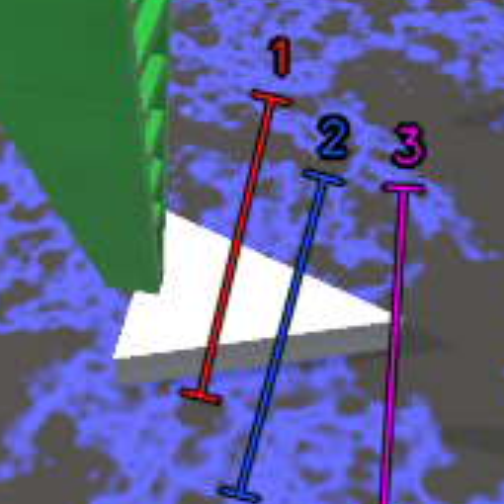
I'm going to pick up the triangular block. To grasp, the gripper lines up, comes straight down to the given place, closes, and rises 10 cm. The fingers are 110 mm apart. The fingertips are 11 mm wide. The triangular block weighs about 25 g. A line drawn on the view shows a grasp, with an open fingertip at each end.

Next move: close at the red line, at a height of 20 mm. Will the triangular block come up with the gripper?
No.
